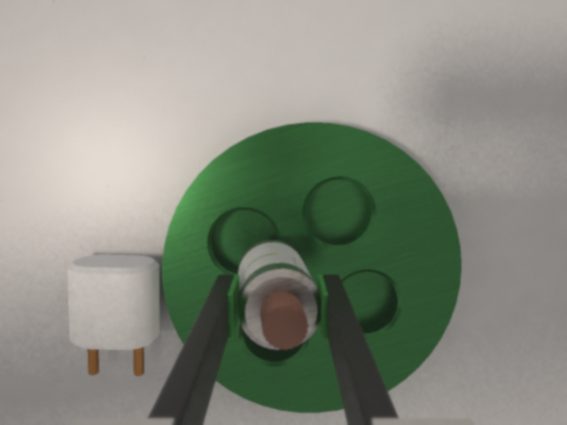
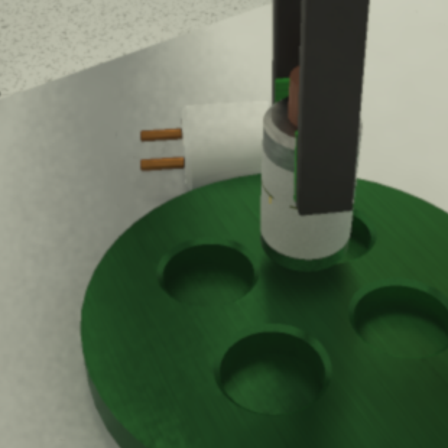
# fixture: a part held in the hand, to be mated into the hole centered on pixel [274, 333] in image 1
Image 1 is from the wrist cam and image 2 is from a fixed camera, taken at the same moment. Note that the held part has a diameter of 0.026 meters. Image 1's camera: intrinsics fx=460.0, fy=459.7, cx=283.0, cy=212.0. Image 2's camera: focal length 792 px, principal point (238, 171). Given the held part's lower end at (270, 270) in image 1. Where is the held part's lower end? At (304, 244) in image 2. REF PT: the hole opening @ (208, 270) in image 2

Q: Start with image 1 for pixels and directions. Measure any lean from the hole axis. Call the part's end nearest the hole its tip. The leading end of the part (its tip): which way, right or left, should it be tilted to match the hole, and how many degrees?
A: Right, 4°
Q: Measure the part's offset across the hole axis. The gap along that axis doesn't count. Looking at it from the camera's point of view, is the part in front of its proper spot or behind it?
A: front
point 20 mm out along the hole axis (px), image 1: (275, 354)
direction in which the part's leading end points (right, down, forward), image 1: [-0.10, -0.15, 0.98]
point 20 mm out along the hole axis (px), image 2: (206, 216)
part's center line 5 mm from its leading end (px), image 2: (304, 231)
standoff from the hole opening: 5.0 mm
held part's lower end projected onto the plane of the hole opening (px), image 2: (303, 256)
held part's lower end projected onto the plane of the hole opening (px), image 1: (270, 267)
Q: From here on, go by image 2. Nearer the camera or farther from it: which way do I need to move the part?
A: Nearer the camera.
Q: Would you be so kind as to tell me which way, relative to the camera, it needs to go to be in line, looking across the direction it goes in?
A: Toward the camera
